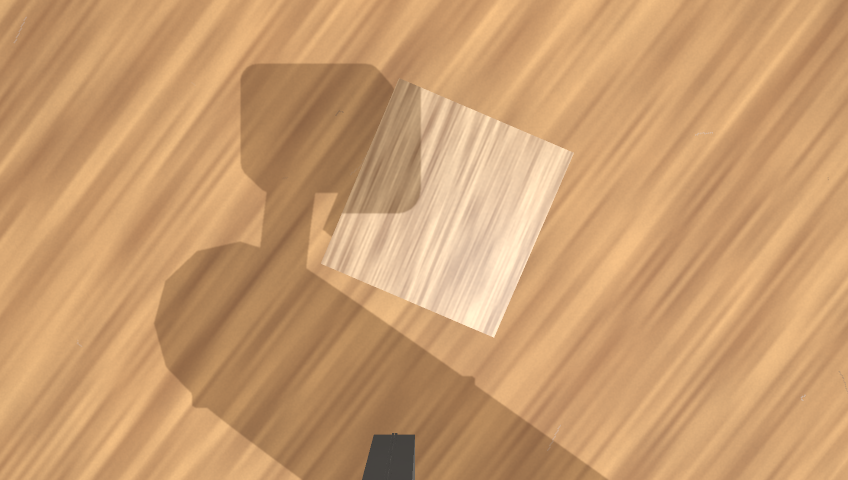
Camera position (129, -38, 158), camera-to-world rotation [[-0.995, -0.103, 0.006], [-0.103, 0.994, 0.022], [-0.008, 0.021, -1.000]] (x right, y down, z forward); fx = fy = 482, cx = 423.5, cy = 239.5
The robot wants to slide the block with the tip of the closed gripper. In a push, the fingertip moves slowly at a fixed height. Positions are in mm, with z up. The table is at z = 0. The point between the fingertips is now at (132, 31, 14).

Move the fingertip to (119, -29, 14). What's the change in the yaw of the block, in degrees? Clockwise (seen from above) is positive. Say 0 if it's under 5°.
-20
